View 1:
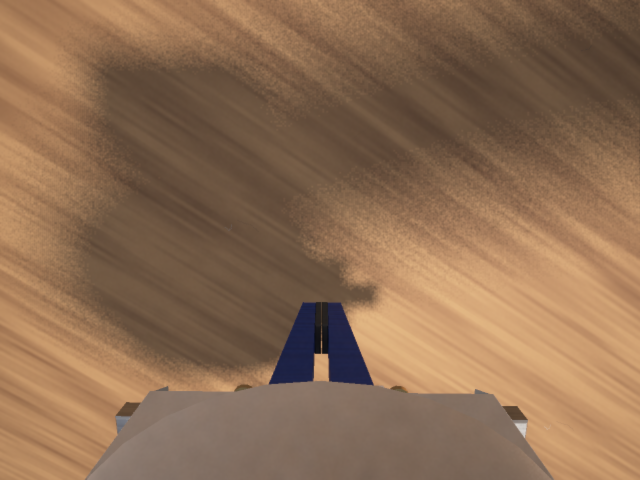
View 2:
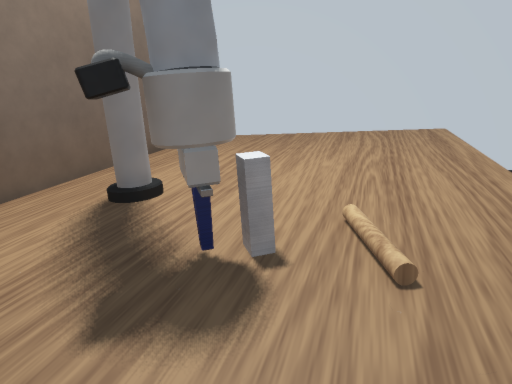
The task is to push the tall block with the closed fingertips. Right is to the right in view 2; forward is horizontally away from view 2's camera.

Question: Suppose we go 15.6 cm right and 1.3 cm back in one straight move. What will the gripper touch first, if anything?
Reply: The tall block
